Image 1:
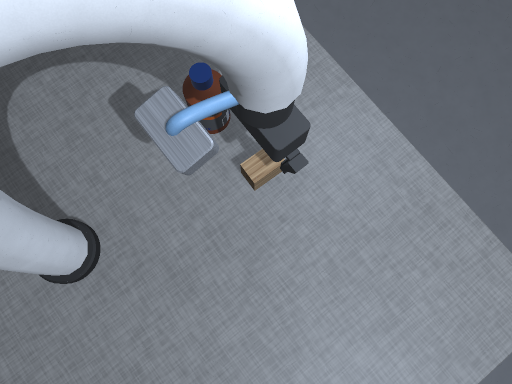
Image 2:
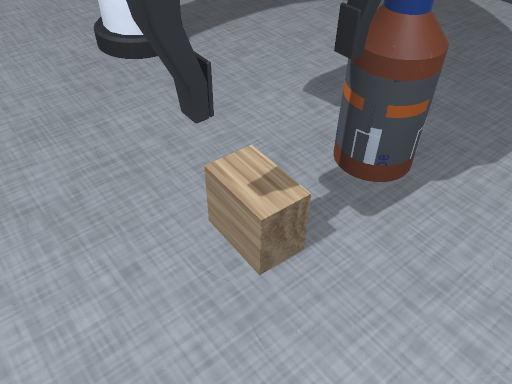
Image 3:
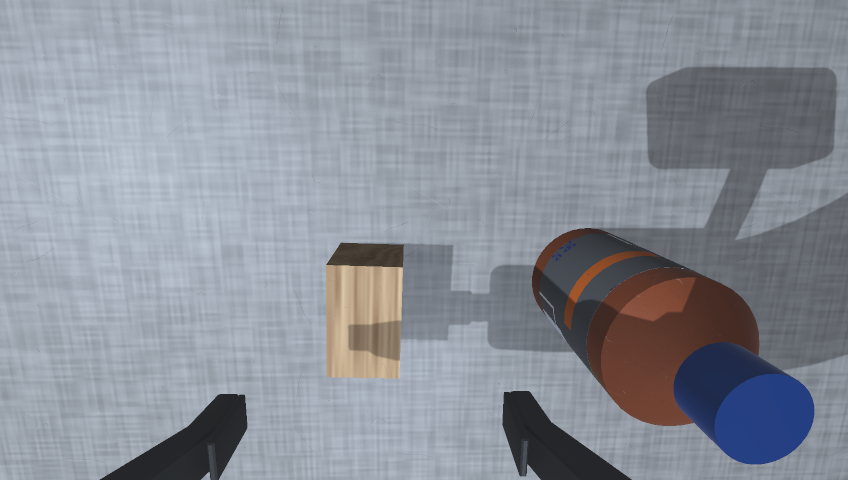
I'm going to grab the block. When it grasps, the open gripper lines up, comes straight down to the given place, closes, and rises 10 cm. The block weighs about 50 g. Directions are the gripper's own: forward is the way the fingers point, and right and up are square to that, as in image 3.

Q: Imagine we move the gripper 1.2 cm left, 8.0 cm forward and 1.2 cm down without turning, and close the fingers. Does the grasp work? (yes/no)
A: yes

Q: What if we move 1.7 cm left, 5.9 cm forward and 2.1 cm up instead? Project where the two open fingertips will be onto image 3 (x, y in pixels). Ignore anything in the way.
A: [251, 290] and [441, 290]

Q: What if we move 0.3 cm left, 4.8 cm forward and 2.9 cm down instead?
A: [282, 406] and [471, 404]

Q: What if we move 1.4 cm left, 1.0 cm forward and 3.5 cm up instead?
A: [205, 299] and [459, 298]

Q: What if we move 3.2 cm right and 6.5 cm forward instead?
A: [364, 330] and [542, 329]

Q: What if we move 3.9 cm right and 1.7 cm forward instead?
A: [370, 382] and [597, 380]

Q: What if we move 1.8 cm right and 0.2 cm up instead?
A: [302, 403] and [556, 401]

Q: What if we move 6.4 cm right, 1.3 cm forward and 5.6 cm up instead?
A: [442, 236] and [689, 237]

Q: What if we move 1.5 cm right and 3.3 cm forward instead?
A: [314, 362] and [523, 360]
